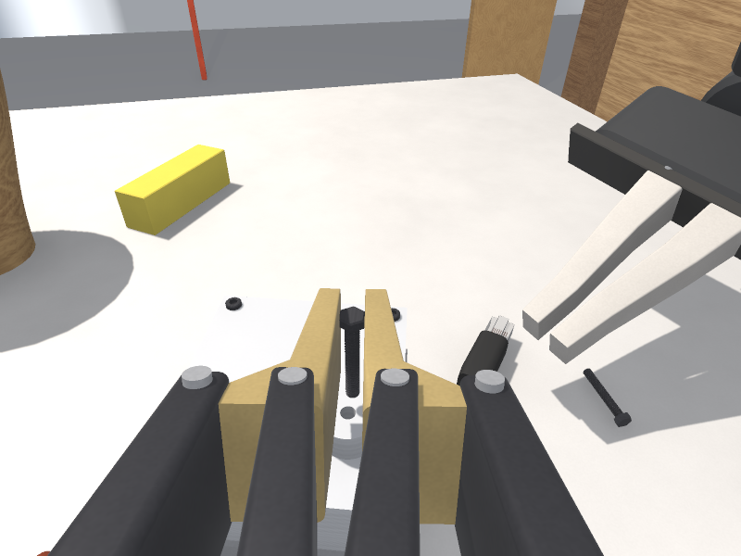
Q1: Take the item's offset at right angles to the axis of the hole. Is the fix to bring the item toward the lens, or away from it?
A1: Toward the lens, 2 mm.
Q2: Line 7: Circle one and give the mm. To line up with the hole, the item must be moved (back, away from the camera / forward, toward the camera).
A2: Forward, toward the camera, 2 mm
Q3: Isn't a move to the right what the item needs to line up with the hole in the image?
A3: No
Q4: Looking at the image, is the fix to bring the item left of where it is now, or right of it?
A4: The fix is to bring it left.
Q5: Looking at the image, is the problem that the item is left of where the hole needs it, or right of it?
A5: It's right of it.
